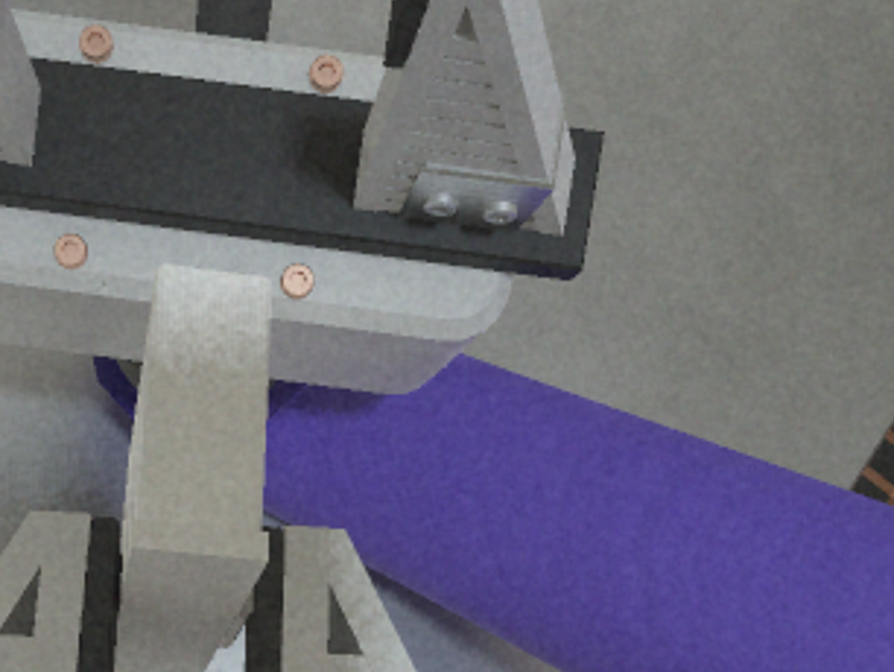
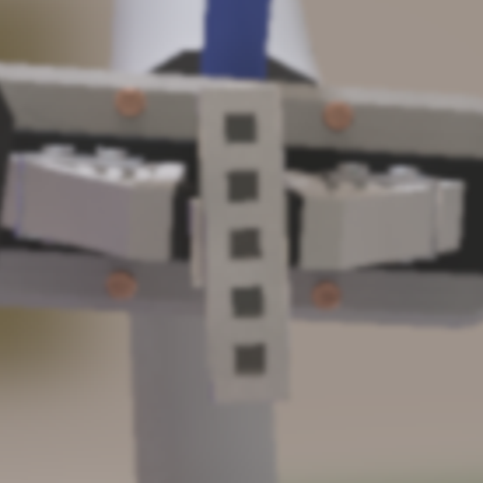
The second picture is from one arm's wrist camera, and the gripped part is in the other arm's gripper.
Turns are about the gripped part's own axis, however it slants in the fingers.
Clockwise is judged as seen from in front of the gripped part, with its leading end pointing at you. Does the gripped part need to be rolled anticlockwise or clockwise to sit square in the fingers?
clockwise

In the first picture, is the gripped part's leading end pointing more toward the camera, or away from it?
away

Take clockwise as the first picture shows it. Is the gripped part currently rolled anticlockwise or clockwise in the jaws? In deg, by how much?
5.6° clockwise

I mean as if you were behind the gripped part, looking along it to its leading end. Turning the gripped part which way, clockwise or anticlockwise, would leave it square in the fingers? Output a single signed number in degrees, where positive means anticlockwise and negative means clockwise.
5.6
